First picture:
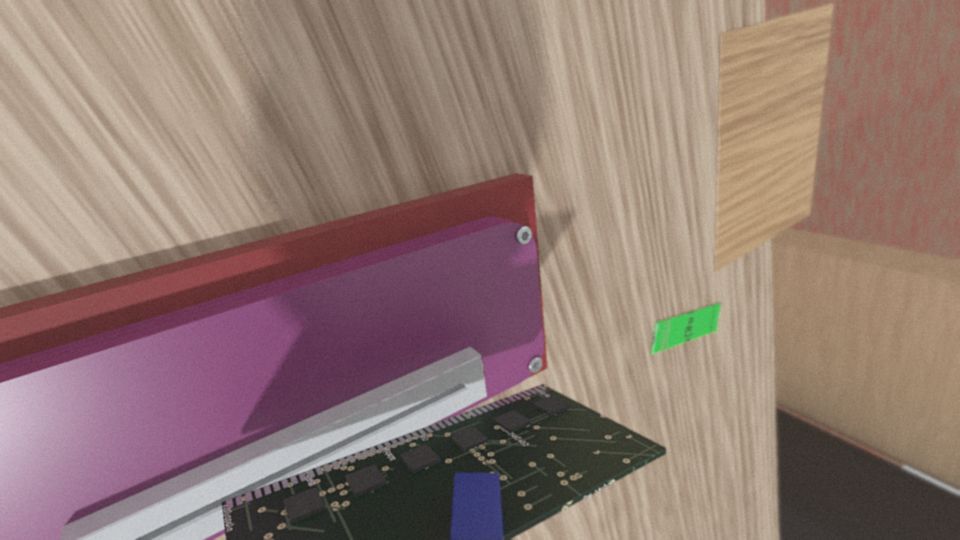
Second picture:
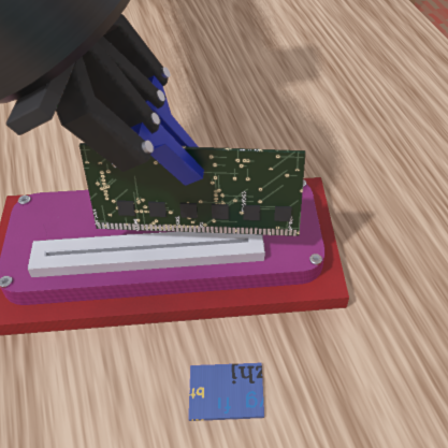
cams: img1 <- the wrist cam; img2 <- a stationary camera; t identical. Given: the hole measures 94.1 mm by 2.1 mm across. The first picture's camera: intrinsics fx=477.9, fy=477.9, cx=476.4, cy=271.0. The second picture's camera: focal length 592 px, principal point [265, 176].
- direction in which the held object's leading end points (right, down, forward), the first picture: [-0.52, -0.13, 0.85]
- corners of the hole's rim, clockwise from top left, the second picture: [50, 251], [244, 238], [244, 241], [49, 254]
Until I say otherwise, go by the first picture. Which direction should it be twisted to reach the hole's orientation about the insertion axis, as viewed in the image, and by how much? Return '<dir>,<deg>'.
counterclockwise,8
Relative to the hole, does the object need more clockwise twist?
No.
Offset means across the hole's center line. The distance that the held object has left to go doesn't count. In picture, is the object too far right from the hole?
Yes
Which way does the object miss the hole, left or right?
right
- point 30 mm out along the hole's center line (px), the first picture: [354, 536]
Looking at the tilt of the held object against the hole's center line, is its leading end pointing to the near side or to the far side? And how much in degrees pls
far side, 8 deg
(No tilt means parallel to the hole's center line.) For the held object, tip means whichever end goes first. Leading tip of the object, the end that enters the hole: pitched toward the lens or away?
Away
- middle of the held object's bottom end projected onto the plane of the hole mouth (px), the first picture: [397, 418]
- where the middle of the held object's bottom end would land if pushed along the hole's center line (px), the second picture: [198, 242]
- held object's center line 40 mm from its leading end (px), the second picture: [193, 162]
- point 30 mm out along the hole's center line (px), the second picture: [140, 204]
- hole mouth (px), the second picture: [148, 246]
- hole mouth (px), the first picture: [318, 456]
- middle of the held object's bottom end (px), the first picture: [410, 434]
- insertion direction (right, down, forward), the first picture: [-0.53, -0.27, 0.80]
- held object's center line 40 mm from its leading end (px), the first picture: [487, 516]
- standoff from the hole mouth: 0.87 cm
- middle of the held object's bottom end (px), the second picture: [197, 231]
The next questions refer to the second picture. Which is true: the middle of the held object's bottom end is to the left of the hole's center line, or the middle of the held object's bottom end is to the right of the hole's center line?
right
